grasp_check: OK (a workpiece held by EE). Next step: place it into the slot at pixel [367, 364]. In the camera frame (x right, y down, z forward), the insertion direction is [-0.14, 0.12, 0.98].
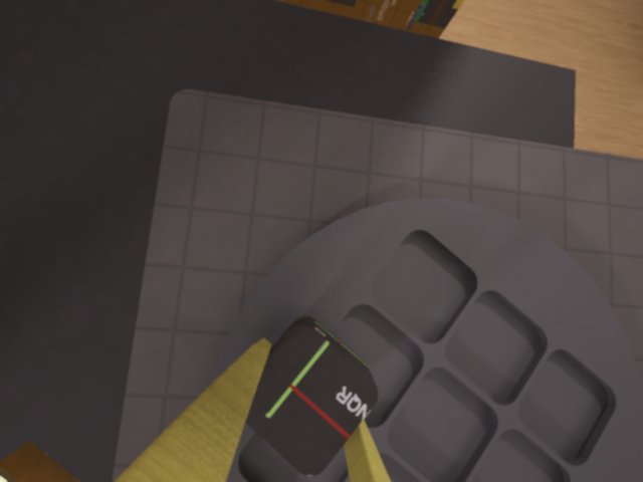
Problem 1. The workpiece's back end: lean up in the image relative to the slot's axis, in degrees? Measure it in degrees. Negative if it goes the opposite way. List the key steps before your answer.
Leading end at [310, 376]
30 mm back along its center line: [305, 395]
If it were straight, that would be at [317, 394]
The difference has a component of 0.1 px down in the image
At about 2.23 px/mm, that's 0.1 / 2.23 = 0.0 mm
Its back end leans asin(0.0 / 30) = 0° that way
Answer: 0

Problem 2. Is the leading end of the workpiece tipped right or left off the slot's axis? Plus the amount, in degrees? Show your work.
Leading end at [310, 376]
30 mm back along its center line: [305, 395]
If it were straight, that would be at [317, 394]
The difference has a component of 11.8 px left
At about 2.12 px/mm, that's 11.8 / 2.12 = 5.6 mm
Its back end leans asin(5.6 / 30) = 11° that way, so its leading end points right
Answer: right, 11°

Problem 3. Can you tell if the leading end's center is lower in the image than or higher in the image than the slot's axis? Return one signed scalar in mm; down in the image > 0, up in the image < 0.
1.8
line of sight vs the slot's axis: 21°
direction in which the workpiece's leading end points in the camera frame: [0.05, 0.12, 0.99]
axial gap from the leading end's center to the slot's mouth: 12.4 mm
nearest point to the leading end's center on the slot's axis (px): [373, 370]
